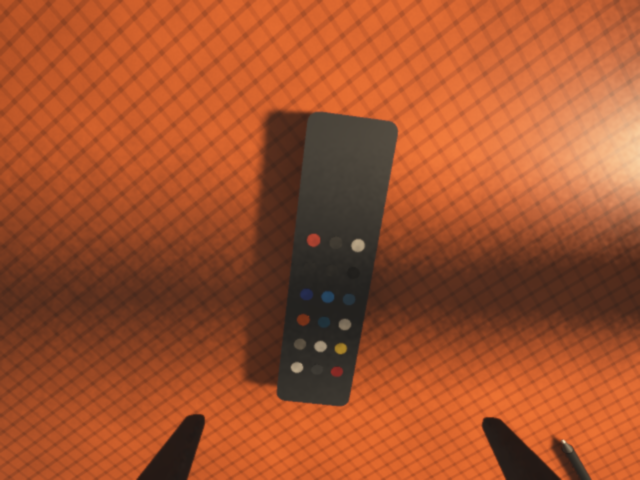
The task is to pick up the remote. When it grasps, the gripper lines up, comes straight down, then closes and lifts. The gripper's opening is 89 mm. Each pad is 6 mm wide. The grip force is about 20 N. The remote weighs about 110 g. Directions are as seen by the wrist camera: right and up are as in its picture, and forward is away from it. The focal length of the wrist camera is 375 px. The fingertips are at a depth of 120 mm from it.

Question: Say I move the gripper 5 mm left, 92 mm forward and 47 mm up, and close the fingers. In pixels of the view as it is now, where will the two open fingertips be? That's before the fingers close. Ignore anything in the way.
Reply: (245, 258) and (402, 260)

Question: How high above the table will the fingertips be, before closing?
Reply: 10 mm

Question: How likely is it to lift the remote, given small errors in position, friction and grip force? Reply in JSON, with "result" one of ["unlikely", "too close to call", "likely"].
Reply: {"result": "likely"}

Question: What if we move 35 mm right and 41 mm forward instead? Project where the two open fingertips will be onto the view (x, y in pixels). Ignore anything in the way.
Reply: (315, 374) and (521, 376)

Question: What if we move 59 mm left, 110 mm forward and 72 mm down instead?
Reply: (163, 450) and (308, 452)

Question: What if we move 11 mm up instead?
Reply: (205, 386) and (482, 389)
